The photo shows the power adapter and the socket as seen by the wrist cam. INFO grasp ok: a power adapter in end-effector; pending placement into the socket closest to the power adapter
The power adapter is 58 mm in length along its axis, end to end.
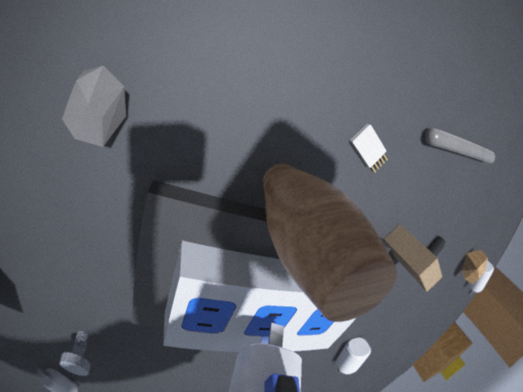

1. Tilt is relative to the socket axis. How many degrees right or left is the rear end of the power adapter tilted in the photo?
18.7° left.
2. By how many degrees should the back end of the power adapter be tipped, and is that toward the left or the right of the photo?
18.7°, toward the right.
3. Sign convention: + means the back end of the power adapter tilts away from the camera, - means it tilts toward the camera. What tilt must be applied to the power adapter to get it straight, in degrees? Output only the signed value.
+8.2
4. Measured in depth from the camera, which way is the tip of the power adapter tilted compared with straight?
Away from the camera
